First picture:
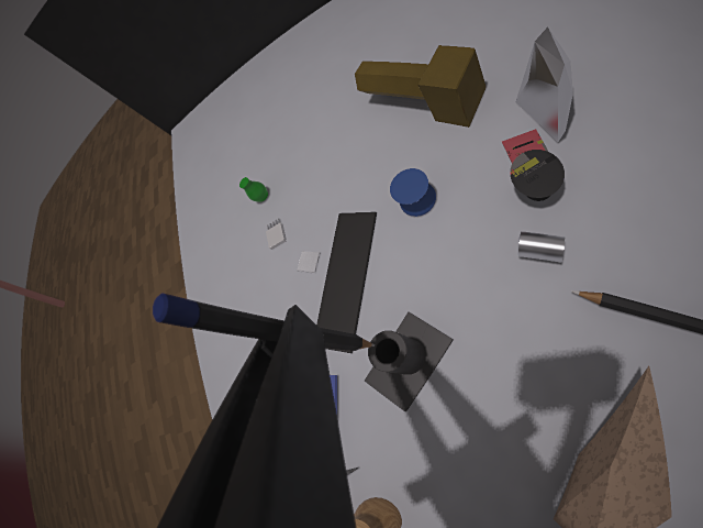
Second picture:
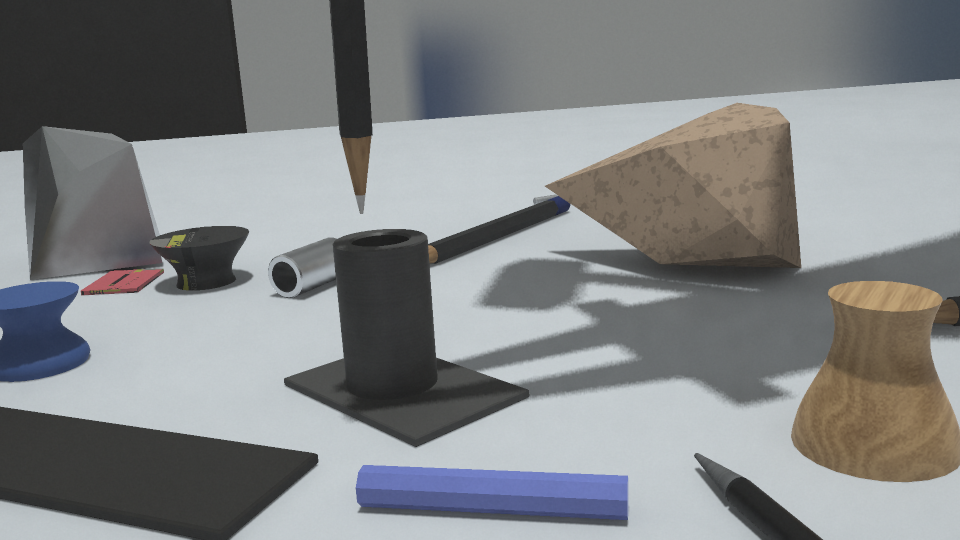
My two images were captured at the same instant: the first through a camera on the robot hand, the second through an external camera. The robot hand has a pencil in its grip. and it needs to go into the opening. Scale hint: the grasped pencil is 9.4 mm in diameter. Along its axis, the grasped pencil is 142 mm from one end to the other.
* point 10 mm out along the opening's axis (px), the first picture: (380,349)
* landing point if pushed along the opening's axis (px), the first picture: (379,346)
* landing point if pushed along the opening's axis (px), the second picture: (364,243)
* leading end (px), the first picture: (374,345)
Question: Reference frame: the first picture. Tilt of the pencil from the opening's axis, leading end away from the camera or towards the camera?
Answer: towards
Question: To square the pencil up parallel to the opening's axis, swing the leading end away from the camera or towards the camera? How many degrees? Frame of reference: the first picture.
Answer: away, 4 degrees
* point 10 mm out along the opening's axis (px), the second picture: (377,203)
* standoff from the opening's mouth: 8 mm
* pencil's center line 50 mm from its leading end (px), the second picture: (347,20)
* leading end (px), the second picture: (361,213)
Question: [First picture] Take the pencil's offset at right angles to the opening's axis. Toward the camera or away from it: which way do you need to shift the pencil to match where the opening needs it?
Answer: Toward
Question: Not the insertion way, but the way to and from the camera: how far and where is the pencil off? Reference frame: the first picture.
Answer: 6 mm too far from the camera
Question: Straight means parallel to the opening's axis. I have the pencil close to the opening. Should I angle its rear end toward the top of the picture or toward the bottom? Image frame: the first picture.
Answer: Top
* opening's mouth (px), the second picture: (380,239)
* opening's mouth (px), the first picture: (386,351)
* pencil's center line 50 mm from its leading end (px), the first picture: (326,338)
